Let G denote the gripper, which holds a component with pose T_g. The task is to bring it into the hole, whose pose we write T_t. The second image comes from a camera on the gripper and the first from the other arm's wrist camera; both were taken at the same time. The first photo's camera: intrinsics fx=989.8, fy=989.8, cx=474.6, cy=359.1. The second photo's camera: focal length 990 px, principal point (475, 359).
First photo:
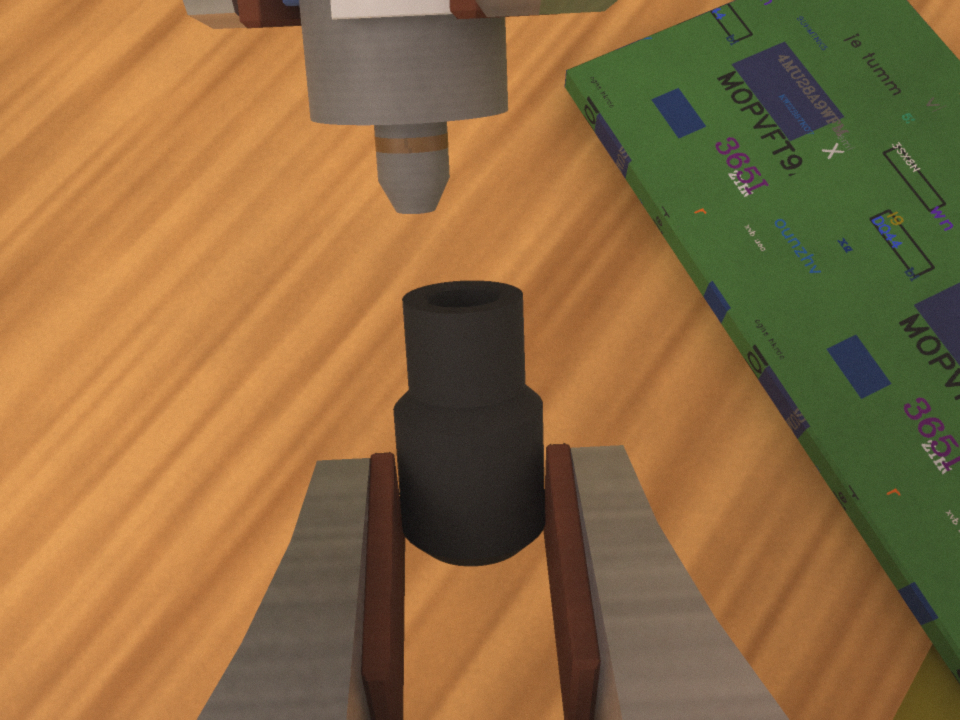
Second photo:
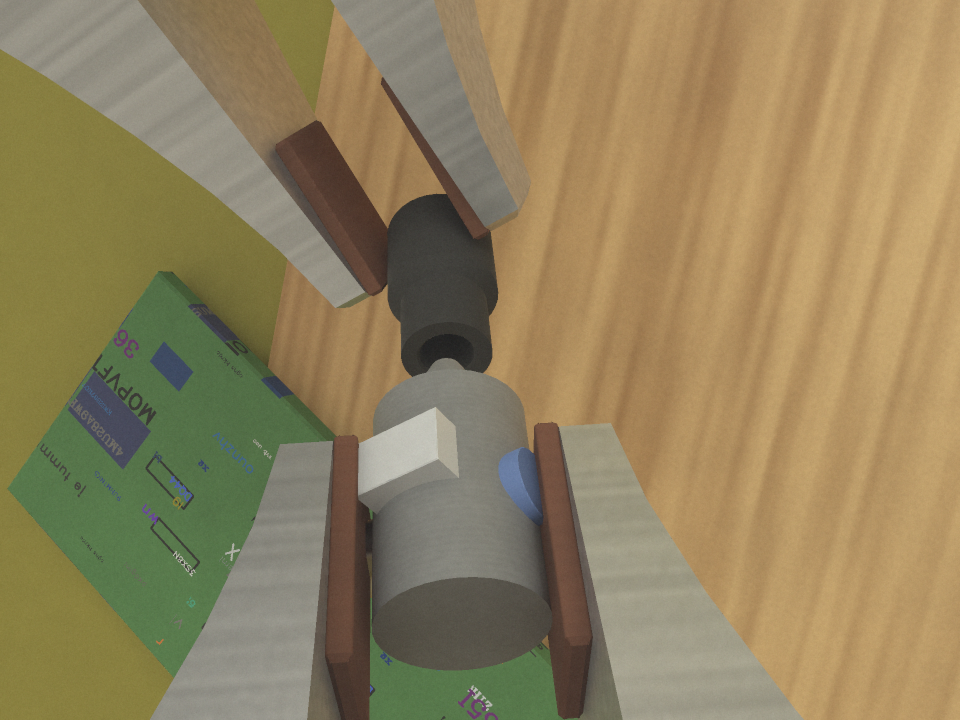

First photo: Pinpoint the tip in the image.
(415, 210)

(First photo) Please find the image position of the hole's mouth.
(462, 296)

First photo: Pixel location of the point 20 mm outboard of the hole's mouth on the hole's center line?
(450, 55)

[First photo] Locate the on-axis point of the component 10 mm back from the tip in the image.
(407, 77)

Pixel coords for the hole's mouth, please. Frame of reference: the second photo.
(447, 355)

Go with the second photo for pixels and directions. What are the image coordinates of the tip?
(445, 368)

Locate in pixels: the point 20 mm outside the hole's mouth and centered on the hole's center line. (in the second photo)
(456, 495)

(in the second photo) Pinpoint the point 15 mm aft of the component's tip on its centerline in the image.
(453, 484)

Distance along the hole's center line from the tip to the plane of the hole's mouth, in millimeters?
9 mm

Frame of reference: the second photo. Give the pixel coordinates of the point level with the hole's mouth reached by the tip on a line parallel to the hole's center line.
(442, 311)

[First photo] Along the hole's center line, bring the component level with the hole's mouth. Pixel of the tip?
(422, 318)

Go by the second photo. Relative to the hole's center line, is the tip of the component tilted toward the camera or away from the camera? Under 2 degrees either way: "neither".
neither

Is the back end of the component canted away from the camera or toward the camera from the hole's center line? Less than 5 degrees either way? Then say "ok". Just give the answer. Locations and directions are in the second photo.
ok

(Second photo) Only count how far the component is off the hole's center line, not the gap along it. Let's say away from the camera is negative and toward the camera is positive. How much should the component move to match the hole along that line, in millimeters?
-7 mm

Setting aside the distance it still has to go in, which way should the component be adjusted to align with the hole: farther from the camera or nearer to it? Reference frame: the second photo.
Farther
